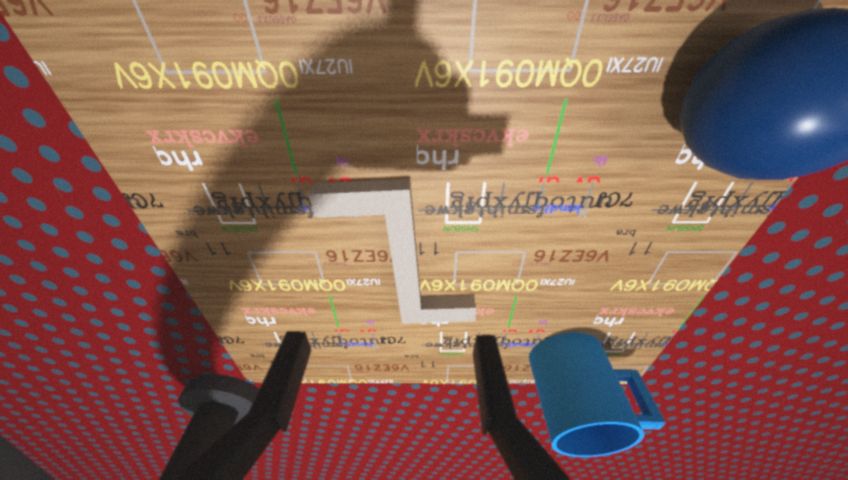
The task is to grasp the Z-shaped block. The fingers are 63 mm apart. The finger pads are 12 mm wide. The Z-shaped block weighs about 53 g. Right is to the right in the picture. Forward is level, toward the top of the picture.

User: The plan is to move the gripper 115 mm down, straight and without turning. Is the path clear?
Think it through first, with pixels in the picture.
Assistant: Path of the gripper's tip: (391, 342) to (406, 190)
Height above the table: 121 mm to 6 mm
After 108 mm, a finger hits the Z-shaped block at (355, 192).
Answer: No

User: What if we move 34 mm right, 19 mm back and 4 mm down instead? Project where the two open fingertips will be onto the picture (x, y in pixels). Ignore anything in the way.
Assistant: (401, 359) and (548, 362)
